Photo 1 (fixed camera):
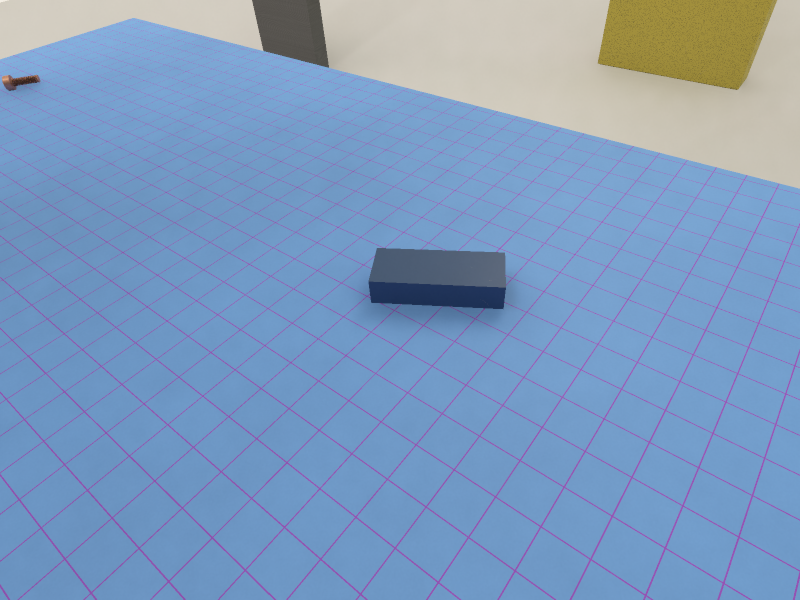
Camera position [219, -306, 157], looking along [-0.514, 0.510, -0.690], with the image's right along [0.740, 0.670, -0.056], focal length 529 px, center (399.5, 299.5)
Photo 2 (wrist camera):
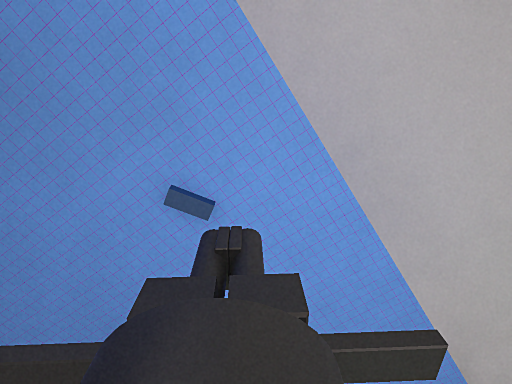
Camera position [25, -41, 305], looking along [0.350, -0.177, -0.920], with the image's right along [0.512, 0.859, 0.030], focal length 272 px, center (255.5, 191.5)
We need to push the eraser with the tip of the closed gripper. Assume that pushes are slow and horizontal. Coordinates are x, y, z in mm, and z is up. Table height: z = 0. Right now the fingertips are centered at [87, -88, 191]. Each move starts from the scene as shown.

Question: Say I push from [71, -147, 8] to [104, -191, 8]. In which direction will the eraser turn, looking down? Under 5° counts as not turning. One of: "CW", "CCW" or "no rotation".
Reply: CCW

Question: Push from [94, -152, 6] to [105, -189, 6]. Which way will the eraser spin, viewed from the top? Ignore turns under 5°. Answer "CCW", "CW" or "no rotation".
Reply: CCW

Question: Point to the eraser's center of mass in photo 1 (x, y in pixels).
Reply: [438, 277]

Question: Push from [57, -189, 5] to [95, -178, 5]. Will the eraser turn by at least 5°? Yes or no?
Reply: No

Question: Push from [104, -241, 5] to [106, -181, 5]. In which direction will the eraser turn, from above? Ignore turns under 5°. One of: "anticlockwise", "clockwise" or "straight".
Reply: clockwise

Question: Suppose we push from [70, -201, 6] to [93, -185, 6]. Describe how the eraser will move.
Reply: It slides along with almost no turn.
